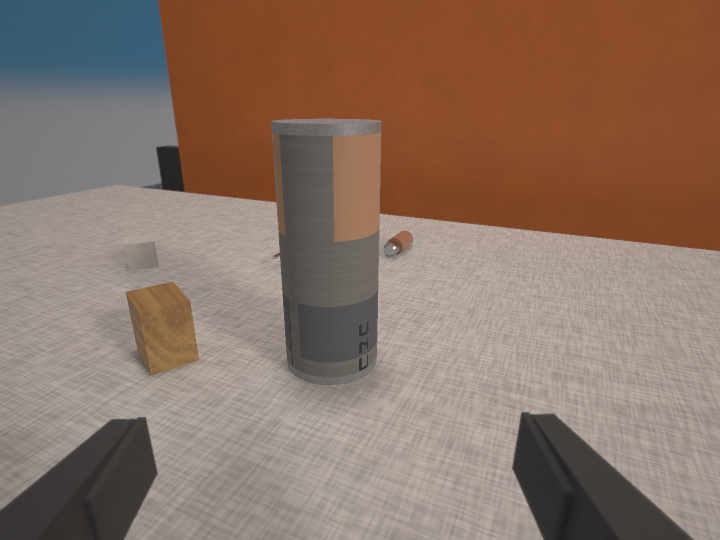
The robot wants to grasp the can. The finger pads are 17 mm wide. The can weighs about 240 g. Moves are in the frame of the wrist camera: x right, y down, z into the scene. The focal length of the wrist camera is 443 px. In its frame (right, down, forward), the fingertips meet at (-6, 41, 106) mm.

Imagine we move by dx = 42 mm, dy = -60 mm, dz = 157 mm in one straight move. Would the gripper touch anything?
Yes

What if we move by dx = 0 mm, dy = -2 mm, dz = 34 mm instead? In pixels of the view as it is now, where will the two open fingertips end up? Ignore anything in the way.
(203, 397) and (478, 394)

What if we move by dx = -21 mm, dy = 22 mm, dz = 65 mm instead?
(178, 434) and (403, 431)

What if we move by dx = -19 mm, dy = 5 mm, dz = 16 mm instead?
(110, 441) and (428, 437)

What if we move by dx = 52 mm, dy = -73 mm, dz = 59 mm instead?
(367, 186) and (598, 186)

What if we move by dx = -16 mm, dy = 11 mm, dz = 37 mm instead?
(155, 434) and (425, 430)

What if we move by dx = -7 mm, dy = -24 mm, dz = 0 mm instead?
(125, 344) and (488, 341)
